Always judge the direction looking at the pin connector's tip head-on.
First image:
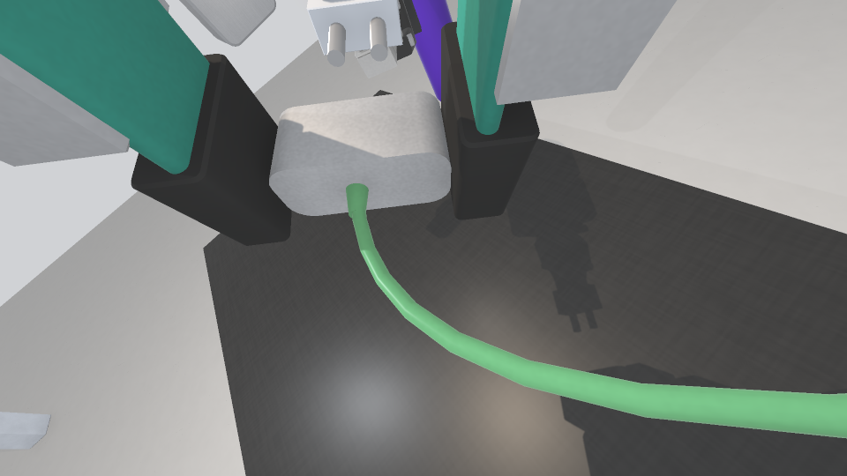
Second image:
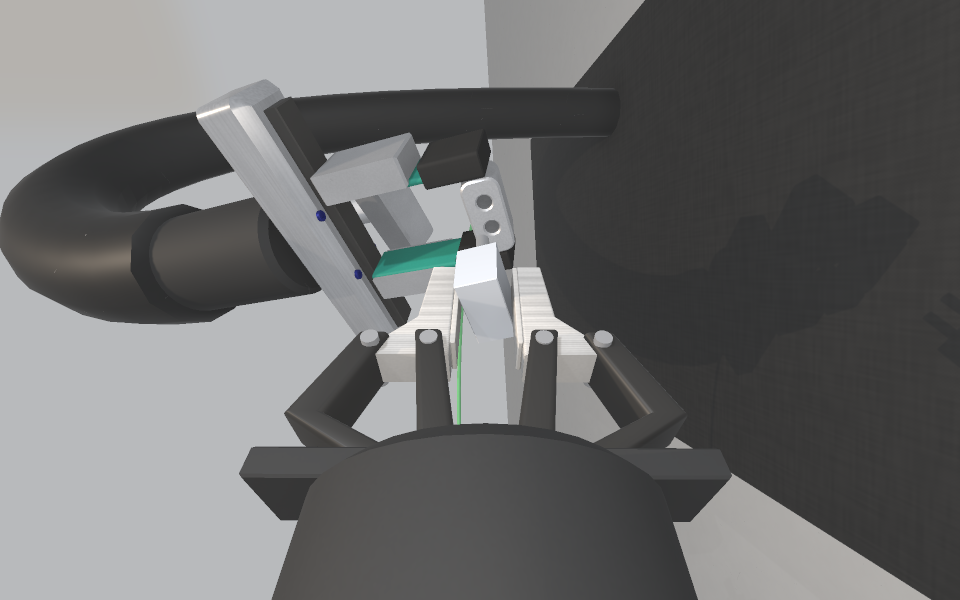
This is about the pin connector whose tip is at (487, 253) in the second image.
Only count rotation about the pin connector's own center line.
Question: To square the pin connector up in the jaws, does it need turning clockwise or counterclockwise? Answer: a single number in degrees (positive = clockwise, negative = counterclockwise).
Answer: -16
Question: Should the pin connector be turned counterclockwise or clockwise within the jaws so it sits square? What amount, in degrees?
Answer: Counterclockwise, 16°
